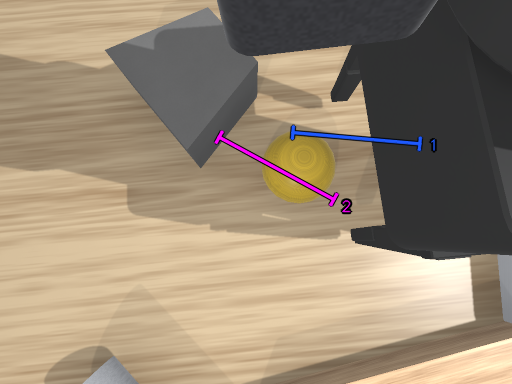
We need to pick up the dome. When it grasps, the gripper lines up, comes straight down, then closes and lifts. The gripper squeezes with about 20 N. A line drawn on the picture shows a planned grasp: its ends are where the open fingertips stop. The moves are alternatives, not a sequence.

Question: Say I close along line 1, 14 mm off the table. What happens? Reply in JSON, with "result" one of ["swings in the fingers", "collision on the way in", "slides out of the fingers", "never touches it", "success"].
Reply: {"result": "collision on the way in"}

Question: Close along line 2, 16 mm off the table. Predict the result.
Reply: A finger hits the trapezoidal plastic block on the way in.
